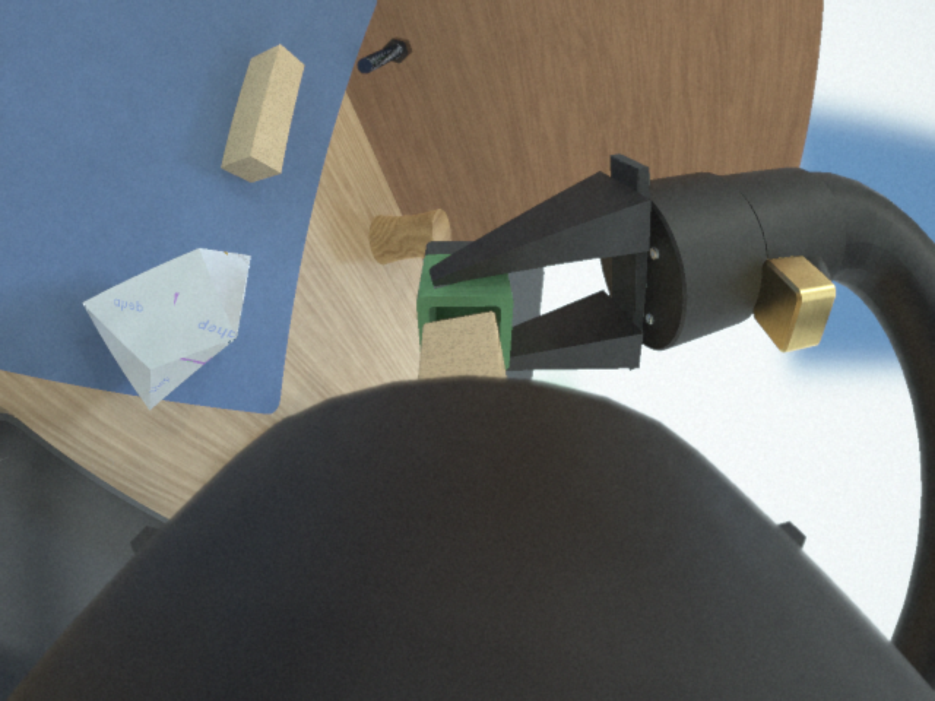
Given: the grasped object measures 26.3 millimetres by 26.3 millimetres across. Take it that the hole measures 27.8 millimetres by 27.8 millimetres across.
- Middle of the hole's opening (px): x=465, y=336
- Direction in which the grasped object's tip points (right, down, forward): [-0.03, -0.60, 0.80]
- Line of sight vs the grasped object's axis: 37°
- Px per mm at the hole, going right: 2.5
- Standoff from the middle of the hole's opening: 9.5 mm
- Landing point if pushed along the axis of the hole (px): x=465, y=331
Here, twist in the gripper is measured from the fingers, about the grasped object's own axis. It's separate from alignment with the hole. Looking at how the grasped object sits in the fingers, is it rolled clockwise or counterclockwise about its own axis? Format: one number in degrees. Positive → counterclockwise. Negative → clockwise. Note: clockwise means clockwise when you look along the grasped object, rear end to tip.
11
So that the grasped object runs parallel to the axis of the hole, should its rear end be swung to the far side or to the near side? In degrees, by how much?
Far side, 1°
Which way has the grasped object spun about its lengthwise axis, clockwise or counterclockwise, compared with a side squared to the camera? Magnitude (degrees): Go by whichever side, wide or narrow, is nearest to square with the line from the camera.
Counterclockwise, 10°
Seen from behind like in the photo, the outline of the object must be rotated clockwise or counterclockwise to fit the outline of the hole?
clockwise
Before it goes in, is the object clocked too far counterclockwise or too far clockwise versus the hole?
counterclockwise
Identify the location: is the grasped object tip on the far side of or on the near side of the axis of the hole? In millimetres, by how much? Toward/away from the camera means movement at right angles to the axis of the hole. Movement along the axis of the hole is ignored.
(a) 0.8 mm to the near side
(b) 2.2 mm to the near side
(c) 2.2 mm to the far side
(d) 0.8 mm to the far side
b
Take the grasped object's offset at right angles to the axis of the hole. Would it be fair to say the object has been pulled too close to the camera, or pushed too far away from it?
pulled
